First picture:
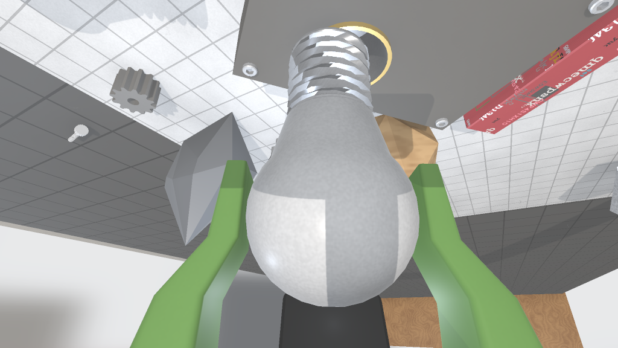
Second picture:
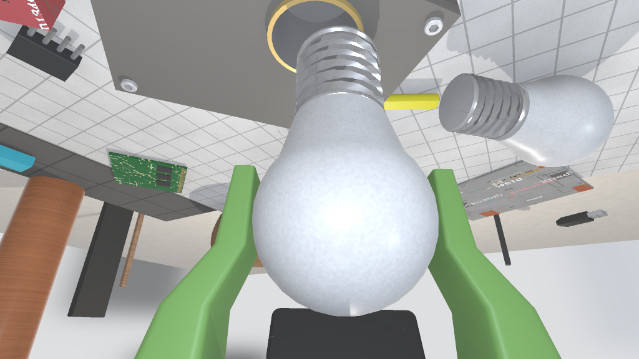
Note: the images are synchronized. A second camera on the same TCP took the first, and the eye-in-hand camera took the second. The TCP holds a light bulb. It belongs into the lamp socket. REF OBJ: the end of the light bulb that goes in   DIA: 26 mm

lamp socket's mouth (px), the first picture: (347,63)
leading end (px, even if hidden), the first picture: (328,57)
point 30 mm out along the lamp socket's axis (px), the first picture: (352,137)
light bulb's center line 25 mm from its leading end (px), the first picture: (329,122)
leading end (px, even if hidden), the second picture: (337,59)
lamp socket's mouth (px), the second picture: (315,41)
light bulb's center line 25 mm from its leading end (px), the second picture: (339,122)
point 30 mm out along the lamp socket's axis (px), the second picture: (314,122)
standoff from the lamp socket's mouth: 0.23 cm
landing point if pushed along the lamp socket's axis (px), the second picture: (337,53)
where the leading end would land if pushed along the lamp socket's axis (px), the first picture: (328,52)

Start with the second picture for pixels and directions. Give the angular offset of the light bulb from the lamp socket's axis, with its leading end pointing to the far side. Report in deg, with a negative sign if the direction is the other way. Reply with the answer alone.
1

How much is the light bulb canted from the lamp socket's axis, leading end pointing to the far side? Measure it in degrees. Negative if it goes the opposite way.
1

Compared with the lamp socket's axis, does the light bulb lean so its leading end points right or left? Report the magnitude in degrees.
left, 1°

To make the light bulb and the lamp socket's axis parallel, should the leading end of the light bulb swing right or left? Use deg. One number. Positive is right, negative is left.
1

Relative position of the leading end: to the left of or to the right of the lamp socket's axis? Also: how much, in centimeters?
right, 0.68 cm

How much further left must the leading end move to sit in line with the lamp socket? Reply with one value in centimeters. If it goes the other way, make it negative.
0.68

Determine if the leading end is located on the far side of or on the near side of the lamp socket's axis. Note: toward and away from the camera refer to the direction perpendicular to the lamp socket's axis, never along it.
far side

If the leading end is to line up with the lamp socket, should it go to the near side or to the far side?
near side
